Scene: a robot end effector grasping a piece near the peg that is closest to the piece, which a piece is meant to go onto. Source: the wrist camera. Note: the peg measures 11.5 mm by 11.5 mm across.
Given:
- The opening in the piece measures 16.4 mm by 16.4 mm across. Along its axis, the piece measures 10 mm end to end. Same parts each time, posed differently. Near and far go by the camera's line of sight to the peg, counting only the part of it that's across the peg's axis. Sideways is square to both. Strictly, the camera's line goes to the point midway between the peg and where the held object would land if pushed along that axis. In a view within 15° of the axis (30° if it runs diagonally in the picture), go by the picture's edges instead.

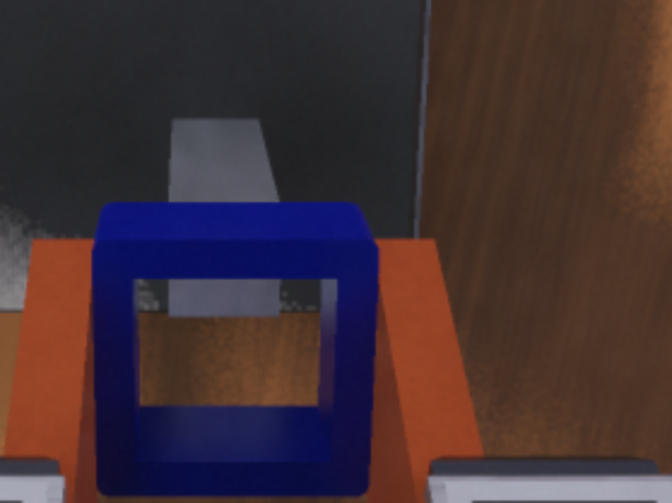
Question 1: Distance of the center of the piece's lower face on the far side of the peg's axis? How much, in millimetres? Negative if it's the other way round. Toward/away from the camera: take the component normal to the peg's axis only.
0.0
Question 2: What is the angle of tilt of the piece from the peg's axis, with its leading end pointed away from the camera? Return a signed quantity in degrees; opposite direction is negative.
0
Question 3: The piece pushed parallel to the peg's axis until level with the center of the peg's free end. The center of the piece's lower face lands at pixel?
[224, 264]

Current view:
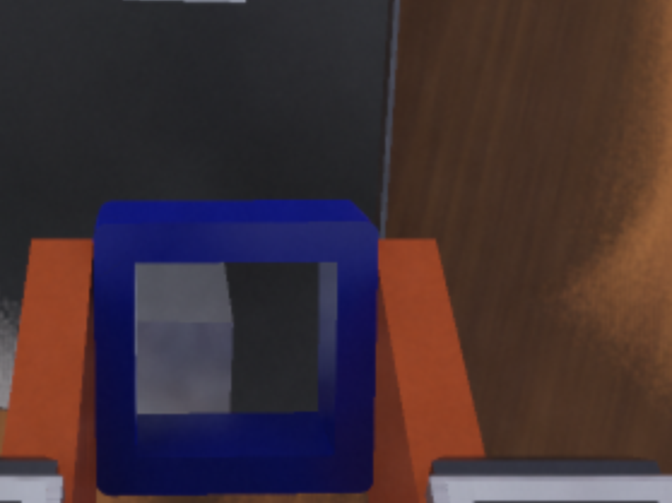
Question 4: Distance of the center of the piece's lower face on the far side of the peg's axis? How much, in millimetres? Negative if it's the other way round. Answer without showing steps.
-9.0
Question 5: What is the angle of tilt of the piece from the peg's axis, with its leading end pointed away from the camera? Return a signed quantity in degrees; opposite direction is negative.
4
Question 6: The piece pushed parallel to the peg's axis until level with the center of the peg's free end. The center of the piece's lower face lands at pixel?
[222, 287]

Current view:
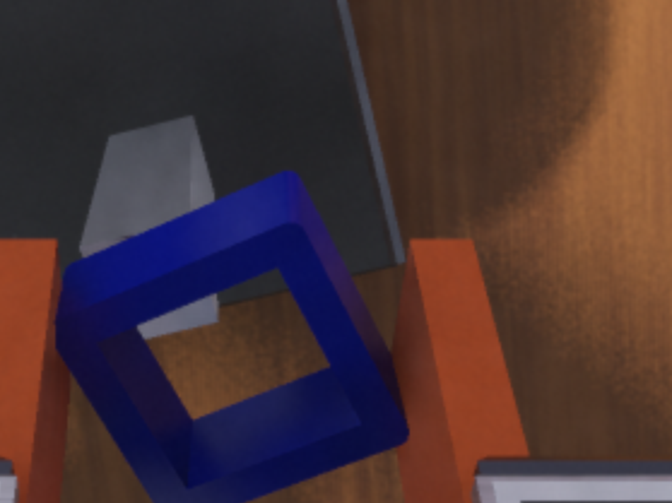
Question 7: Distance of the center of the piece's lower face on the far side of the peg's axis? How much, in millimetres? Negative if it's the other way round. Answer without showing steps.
-2.7
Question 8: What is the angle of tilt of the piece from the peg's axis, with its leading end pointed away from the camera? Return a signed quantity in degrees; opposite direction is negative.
-6
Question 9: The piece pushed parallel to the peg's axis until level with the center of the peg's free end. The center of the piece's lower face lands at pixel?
[229, 262]

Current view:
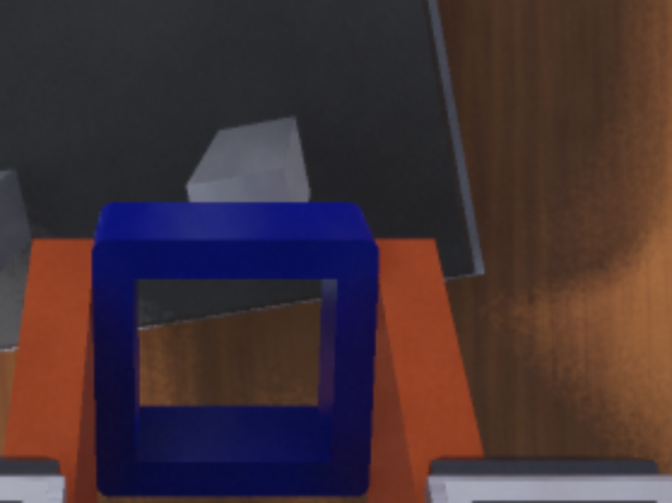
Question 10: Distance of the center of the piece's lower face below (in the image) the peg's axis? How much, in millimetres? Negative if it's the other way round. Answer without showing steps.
1.4
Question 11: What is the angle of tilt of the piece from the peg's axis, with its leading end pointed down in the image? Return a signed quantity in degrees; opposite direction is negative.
-5
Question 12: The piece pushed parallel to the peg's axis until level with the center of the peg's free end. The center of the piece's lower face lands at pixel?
[252, 236]

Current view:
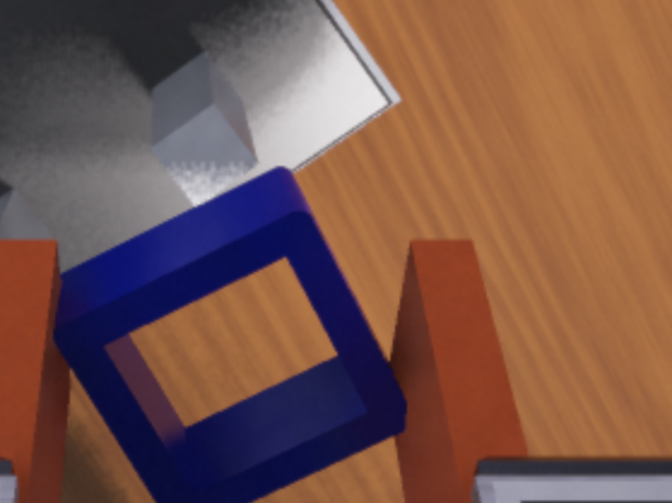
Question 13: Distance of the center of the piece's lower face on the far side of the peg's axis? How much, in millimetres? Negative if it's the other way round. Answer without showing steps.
-4.8
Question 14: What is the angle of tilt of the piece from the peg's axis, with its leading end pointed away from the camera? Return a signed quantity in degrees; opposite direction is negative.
-5
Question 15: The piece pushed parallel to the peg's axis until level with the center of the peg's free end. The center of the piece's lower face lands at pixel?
[203, 124]

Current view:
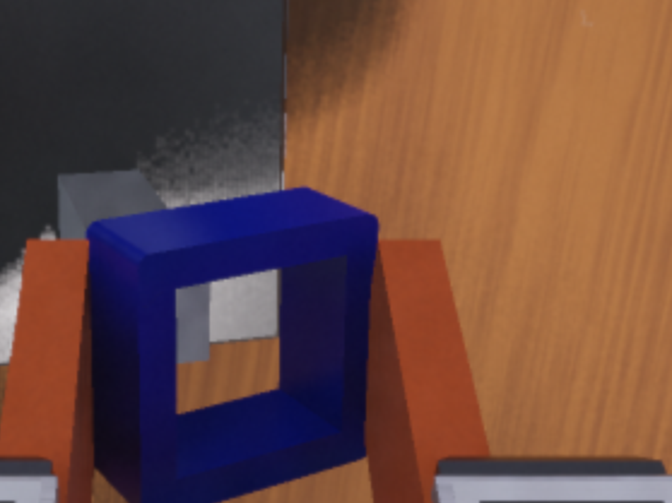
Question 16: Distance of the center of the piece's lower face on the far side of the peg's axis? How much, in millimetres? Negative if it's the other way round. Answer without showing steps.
-7.9
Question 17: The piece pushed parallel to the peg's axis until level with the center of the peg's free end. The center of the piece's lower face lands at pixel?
[151, 244]

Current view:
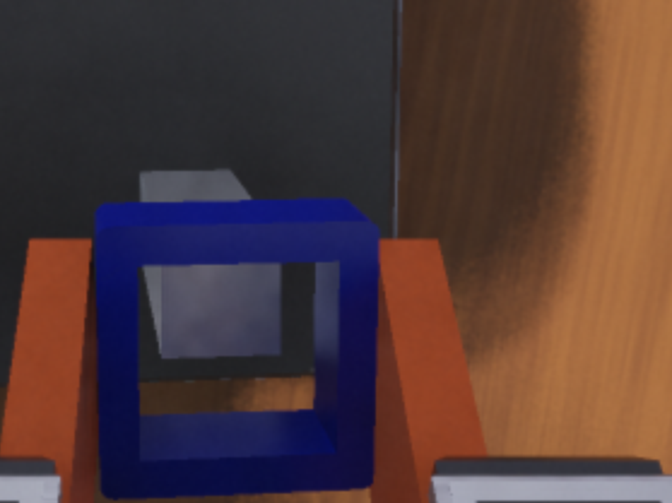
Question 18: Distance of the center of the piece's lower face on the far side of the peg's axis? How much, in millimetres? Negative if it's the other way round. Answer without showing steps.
0.4
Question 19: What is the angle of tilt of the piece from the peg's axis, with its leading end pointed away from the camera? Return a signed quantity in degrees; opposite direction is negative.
0
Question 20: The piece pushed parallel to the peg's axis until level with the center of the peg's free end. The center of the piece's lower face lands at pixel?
[216, 304]

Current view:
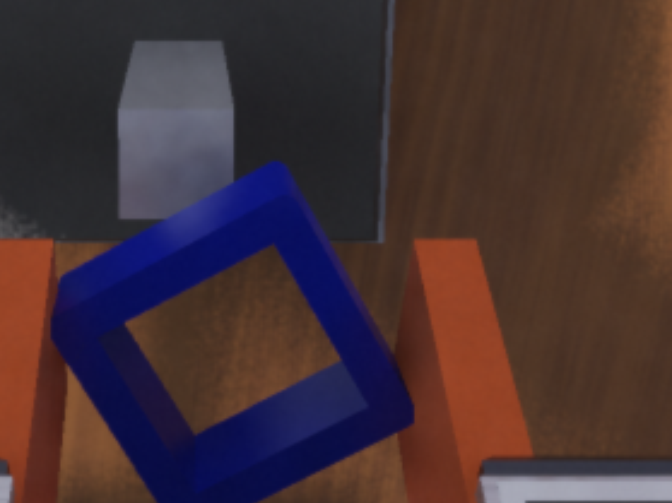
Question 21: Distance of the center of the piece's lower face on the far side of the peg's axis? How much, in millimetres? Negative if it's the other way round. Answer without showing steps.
10.7
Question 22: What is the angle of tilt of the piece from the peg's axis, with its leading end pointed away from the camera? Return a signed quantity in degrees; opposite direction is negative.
0
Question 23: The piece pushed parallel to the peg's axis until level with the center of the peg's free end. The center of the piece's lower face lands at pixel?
[223, 263]
